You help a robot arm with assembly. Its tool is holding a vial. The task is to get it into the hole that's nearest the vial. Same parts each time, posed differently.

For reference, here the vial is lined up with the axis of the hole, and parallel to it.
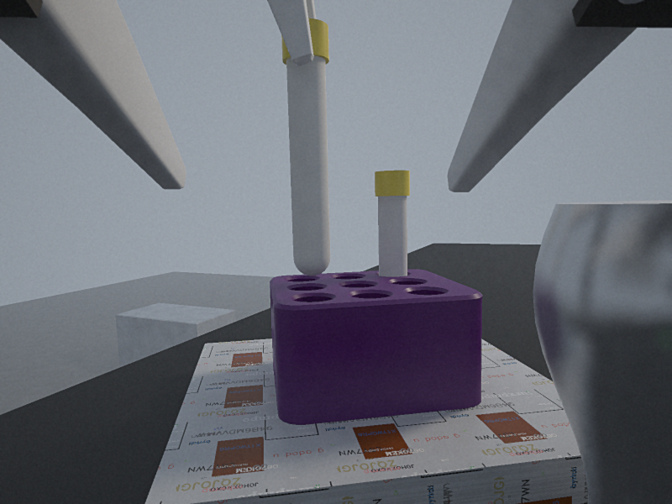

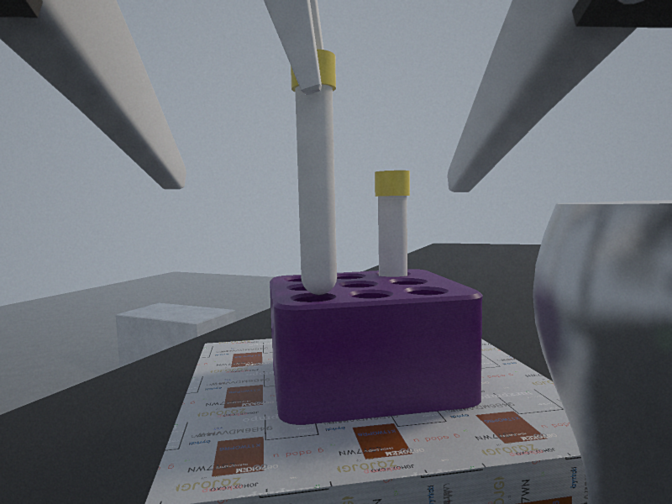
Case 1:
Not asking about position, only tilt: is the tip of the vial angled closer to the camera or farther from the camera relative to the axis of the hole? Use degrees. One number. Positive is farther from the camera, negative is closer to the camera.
-1
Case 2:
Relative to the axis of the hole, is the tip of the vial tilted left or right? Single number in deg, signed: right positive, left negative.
0
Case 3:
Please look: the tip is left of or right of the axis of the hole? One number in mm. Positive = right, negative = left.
+3
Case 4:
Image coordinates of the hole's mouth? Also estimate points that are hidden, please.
(313, 297)
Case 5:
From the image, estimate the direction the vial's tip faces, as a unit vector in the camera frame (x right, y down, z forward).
[0.02, 0.99, 0.10]
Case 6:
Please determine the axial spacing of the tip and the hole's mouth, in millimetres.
0

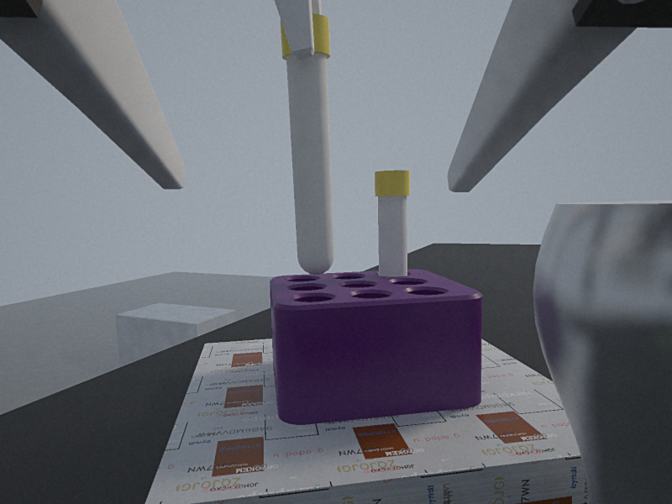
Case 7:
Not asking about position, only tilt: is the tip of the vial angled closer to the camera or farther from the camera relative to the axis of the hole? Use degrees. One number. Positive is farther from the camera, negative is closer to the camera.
+5
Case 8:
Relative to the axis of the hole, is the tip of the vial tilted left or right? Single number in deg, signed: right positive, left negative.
+1
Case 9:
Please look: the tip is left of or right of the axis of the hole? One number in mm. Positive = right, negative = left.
+2
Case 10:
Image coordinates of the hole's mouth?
(313, 297)
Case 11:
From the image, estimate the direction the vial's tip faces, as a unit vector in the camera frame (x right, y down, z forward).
[0.04, 0.98, 0.20]
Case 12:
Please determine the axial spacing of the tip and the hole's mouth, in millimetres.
10

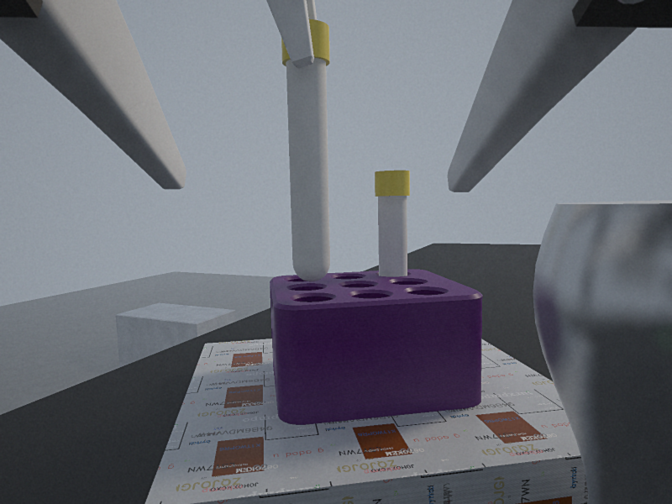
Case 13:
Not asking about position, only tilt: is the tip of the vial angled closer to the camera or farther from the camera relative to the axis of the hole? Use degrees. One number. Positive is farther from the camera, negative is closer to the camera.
+1
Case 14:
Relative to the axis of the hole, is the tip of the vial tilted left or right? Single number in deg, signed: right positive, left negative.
0
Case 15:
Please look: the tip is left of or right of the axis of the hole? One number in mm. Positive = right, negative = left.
0
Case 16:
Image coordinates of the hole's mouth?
(313, 297)
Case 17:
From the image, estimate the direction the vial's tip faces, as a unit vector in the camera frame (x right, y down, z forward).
[0.02, 0.99, 0.13]
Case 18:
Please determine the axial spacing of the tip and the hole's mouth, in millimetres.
8

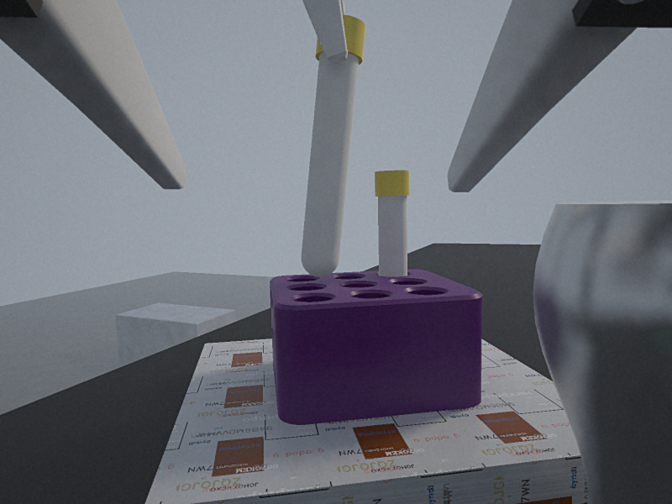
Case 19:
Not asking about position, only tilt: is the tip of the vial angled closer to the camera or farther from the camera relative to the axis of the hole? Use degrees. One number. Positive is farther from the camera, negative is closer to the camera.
-3
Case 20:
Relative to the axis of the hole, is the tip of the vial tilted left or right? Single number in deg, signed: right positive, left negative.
-7
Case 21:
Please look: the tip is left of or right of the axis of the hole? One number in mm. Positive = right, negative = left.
+3
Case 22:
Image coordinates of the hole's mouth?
(313, 297)
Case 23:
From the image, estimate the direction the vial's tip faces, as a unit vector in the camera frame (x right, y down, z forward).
[-0.10, 0.99, 0.06]
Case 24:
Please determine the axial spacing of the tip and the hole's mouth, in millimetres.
11
